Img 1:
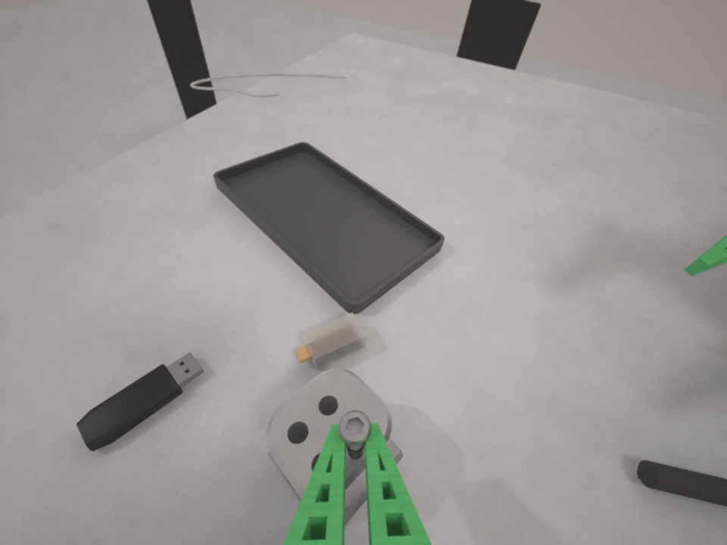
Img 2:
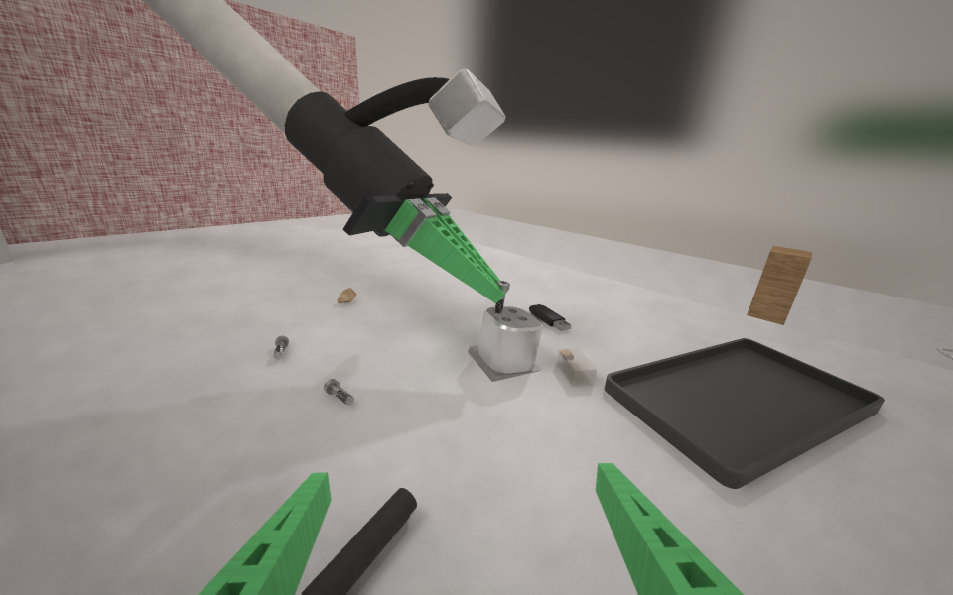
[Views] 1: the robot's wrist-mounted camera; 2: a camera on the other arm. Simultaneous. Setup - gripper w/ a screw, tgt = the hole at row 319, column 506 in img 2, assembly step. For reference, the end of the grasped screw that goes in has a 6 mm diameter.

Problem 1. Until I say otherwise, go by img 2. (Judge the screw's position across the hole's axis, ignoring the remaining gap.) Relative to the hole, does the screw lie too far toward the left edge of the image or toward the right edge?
It lies too far toward the left edge.
